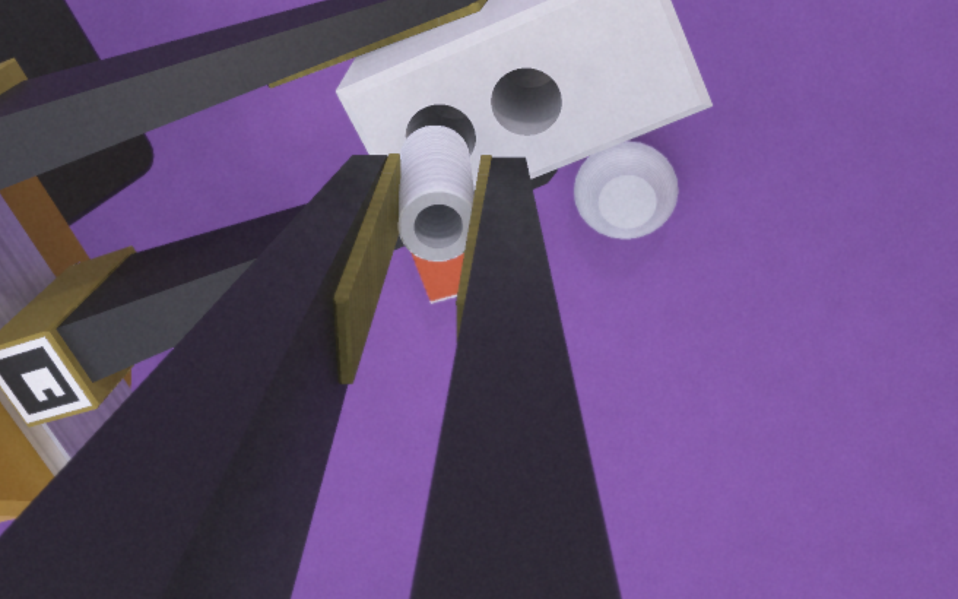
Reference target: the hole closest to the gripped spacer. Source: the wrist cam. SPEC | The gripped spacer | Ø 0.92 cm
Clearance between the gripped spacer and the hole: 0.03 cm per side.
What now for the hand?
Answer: Swing the gripped spacer's rear end 7 deg left, pivoting on its leading end. Then slide it straight in.
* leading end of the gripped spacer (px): (434, 158)
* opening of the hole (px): (440, 137)
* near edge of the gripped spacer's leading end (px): (443, 126)
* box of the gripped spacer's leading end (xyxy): [399, 125, 469, 189]
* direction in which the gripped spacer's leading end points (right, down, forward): [-0.12, -0.38, 0.92]
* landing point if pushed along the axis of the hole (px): (440, 139)
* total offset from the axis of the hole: 0.2 mm
